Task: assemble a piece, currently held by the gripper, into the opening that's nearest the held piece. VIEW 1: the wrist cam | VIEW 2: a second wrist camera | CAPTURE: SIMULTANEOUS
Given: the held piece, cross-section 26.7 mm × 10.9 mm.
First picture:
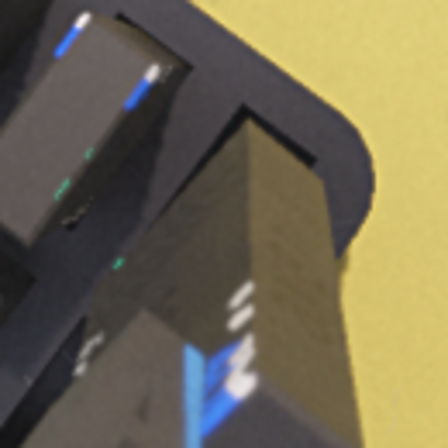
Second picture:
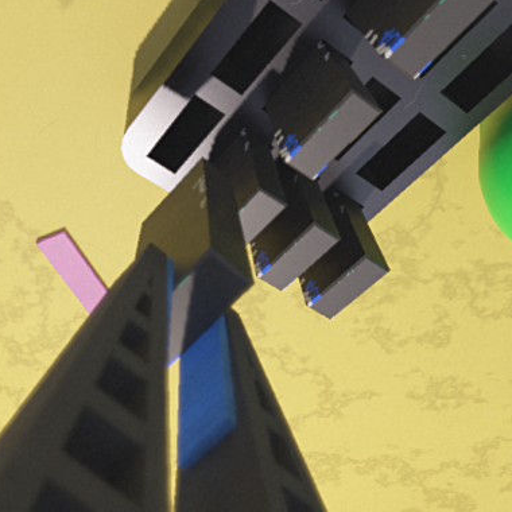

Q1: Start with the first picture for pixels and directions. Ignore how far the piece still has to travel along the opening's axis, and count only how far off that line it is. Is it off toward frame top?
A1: Yes

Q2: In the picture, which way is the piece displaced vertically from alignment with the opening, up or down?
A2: Up

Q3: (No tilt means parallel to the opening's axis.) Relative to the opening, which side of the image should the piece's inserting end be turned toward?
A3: Right

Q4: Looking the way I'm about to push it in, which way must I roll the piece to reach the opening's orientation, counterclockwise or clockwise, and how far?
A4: Counterclockwise, 5°.

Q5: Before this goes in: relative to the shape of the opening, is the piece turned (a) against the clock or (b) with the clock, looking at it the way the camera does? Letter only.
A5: b

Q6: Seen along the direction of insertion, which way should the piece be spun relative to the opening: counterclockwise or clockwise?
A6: It should be spun counterclockwise.

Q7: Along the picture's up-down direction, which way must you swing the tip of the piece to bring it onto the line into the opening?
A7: Downward
